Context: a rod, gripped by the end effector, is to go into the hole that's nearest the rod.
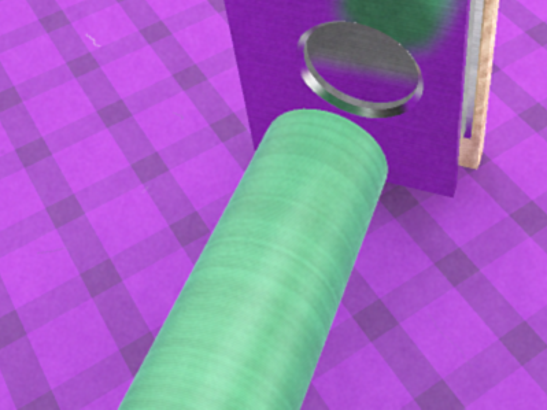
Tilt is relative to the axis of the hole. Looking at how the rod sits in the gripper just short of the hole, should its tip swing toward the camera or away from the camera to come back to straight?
Its tip should swing 5° toward the camera.
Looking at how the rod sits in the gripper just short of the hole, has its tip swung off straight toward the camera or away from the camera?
Its tip has swung 5° away from the camera.
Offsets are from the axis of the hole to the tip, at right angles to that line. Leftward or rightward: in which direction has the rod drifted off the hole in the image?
Rightward
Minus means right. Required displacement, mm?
1.2 mm
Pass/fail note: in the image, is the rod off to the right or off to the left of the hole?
Off to the right
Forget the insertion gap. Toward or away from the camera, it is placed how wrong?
Too far away from the camera
